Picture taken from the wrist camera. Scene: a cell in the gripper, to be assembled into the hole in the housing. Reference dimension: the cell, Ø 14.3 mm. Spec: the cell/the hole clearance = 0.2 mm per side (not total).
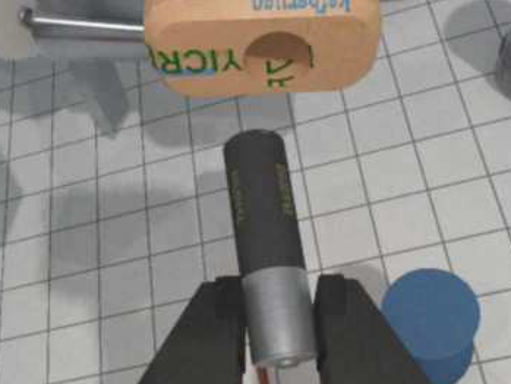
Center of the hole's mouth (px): [278, 61]
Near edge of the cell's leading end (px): [251, 128]
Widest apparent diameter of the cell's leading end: 62 px
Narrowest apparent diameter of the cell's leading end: 35 px
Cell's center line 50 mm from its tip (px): [286, 361]
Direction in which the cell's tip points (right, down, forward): [-0.15, -0.95, 0.27]

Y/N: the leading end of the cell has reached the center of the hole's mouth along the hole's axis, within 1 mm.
No

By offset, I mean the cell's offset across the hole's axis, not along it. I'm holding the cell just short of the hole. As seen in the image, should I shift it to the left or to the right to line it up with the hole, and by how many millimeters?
To the right, 6.7 mm

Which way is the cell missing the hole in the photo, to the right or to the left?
It's missing it to the left.

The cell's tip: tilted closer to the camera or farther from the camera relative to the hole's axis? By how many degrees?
Closer, 4°

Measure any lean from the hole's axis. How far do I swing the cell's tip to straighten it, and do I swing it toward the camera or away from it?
4°, away from the camera

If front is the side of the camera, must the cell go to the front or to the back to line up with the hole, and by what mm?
To the front, 14.6 mm.
